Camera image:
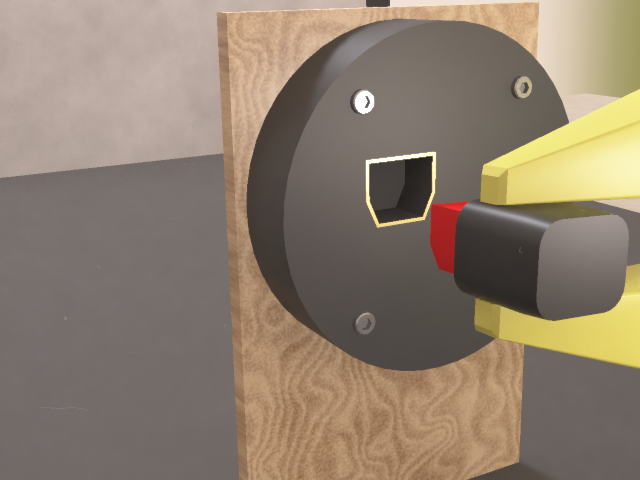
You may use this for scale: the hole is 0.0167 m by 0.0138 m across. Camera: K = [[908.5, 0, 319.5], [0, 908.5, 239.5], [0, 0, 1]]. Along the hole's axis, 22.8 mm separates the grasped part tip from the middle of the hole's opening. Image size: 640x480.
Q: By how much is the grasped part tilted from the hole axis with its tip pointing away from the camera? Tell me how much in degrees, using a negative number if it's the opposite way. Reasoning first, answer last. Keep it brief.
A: If it were straight, the grasped part would be seen about 40° from end-on
It's seen about 40° from end-on
Its tail end leans 40 - 40 = 0°
Answer: 0
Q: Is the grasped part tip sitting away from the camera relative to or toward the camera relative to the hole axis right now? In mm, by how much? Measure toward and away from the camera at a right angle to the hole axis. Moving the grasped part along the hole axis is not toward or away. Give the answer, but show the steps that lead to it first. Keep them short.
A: Tip at (462, 234), hole at (401, 190)
Gap along the axis ≈ 22.8 mm
Pushed straight in, it lands at (399, 211)
Its miss has a component of 4.8 px away from the camera
Scale that way ≈ 3.66 px/mm
Offset = 4.8 / 3.66 = 1.3 mm
Answer: away, 1.3 mm
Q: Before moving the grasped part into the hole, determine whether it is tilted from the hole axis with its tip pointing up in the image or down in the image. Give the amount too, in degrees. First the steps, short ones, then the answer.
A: Tip at (462, 234)
30 mm back along its center line: (569, 263)
If it were straight, that would be at (568, 272)
The difference has a component of 8.8 px up in the image
At about 5.79 px/mm, that's 8.8 / 5.79 = 1.5 mm
Its tail end leans asin(1.5 / 30) = 3° that way, so its tip points down in the image
Answer: down, 3 deg
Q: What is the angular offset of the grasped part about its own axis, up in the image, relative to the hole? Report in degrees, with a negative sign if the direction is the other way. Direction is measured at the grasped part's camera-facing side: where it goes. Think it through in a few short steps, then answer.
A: Across its tip, its midline runs from (460, 266) to (463, 201)
Matched to the hole, that would run from (462, 265) to (461, 201)
So it's rolled about 4° up in the image
Answer: 4
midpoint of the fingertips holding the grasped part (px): (486, 252)
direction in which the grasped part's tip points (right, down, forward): [-0.49, -0.18, 0.86]
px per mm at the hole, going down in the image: 4.5
